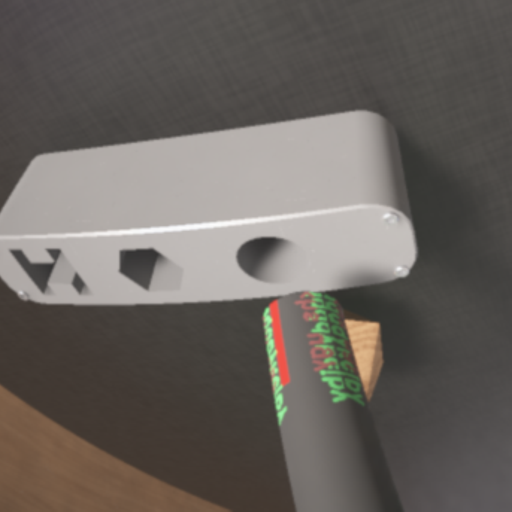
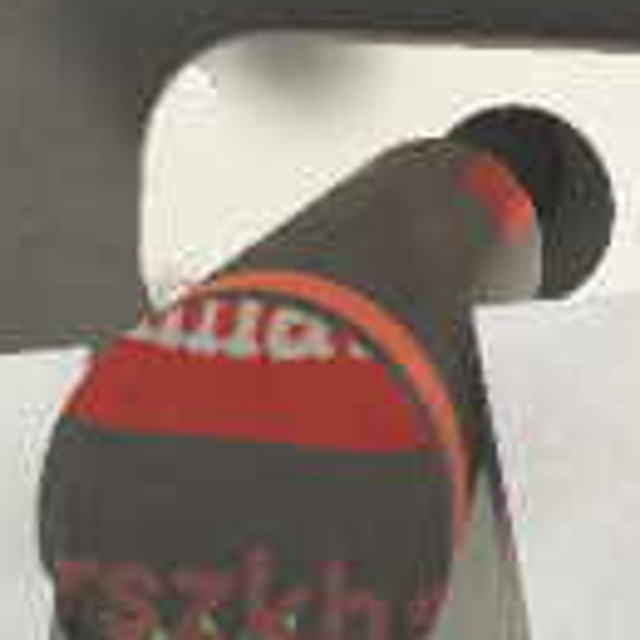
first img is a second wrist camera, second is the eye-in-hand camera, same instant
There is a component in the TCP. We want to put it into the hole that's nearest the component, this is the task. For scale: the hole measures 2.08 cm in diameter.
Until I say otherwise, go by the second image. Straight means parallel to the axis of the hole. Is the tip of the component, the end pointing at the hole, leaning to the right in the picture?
Yes
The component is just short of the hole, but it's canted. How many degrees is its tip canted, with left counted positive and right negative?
-9.5°
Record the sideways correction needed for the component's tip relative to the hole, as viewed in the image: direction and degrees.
Left, 9.5°
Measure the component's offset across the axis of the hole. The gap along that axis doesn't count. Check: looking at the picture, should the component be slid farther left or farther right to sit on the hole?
Farther right
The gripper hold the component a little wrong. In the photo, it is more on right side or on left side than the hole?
Left side
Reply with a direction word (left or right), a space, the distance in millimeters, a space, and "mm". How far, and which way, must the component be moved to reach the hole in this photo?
right 9.2 mm
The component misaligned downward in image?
Yes
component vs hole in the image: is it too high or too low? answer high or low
low
